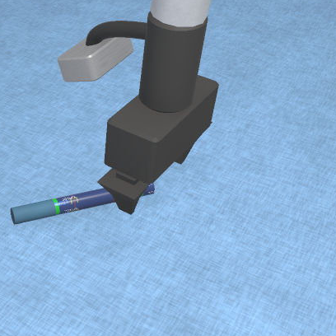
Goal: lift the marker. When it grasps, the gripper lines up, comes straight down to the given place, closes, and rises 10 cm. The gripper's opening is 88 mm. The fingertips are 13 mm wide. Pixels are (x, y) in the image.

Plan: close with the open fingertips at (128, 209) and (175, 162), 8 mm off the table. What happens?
It slips out as the fingers close.
